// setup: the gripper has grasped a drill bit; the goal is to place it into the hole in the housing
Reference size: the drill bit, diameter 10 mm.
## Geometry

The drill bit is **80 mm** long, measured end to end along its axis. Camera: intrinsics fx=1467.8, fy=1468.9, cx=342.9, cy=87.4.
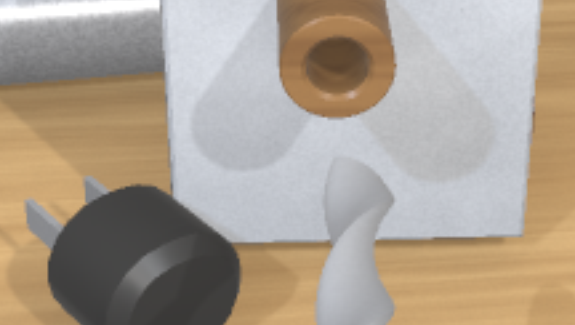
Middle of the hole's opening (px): (337, 68)
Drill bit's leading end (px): (360, 177)
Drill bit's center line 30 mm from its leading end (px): (355, 304)
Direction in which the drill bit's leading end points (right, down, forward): [0.03, -0.47, 0.88]
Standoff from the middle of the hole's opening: 30.7 mm
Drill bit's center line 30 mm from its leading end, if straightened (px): (374, 307)
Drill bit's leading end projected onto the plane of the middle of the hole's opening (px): (348, 74)
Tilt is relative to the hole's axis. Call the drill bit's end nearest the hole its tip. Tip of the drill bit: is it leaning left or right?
Right.
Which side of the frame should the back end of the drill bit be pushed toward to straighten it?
Right
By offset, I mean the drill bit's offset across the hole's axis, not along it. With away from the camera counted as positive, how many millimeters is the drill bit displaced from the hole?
1.3 mm
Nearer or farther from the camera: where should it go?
nearer
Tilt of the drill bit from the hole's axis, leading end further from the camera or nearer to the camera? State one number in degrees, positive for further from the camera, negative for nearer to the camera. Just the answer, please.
1
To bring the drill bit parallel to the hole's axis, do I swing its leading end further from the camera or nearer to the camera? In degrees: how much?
Nearer, 1°
